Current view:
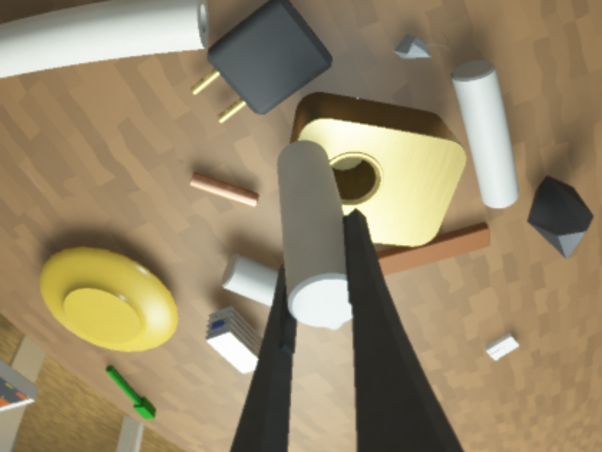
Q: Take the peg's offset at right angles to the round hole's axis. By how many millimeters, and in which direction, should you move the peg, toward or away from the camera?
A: 16 mm away from the camera

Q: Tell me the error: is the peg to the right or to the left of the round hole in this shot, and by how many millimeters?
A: To the left, 20 millimeters

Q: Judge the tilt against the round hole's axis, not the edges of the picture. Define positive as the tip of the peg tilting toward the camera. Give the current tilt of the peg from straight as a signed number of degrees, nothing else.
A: 2

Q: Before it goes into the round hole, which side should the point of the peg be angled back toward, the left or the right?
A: It should be angled back toward the right.
